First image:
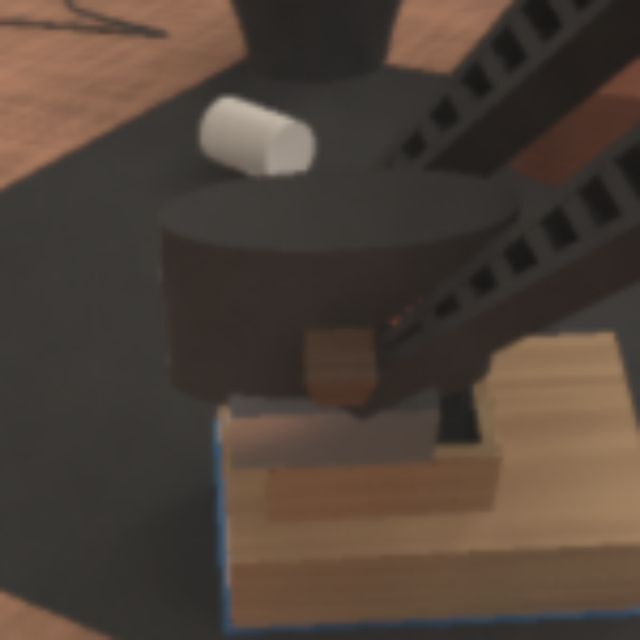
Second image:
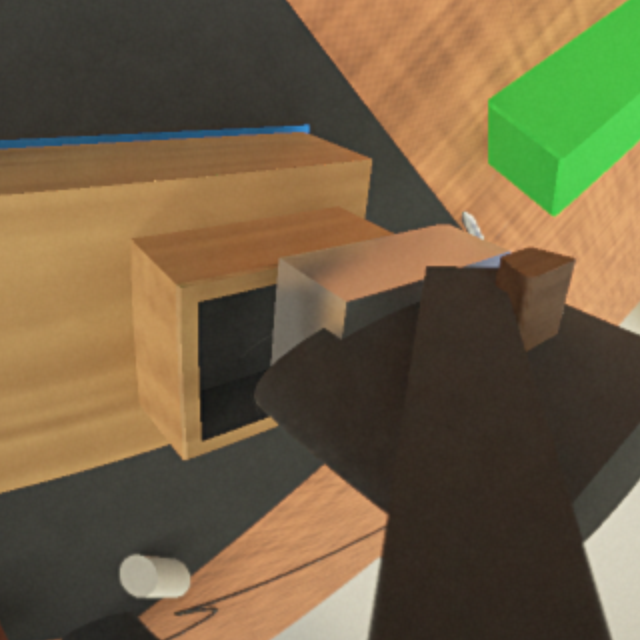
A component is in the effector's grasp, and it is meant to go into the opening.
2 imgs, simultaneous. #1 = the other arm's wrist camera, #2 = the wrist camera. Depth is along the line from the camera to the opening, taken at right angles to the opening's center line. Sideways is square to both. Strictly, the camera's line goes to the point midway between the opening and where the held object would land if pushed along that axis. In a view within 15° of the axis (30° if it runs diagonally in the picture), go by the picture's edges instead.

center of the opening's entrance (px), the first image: [376, 396]
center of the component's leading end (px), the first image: [326, 415]
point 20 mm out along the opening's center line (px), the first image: [383, 311]
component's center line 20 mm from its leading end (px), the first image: [331, 329]
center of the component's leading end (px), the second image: [358, 306]
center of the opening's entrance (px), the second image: [296, 347]
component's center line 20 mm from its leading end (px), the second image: [465, 370]
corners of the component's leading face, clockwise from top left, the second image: [279, 257], [437, 225], [416, 340], [269, 395]
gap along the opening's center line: 3 mm
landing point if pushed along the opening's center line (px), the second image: [345, 298]
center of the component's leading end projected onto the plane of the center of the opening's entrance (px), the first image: [326, 426]

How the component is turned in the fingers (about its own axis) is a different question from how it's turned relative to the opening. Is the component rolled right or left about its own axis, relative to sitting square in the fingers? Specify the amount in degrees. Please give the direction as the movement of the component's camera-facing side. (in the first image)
left, 13 deg

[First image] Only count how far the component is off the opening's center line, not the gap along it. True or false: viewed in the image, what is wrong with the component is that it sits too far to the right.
False

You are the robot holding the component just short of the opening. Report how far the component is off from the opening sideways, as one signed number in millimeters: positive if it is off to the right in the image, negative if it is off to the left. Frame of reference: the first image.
-8 mm

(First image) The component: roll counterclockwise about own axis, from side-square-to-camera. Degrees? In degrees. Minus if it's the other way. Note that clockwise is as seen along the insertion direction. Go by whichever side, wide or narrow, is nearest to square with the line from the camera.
6

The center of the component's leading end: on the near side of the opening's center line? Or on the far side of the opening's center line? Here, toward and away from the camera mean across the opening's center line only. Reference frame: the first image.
near side

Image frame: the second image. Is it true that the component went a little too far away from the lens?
Yes
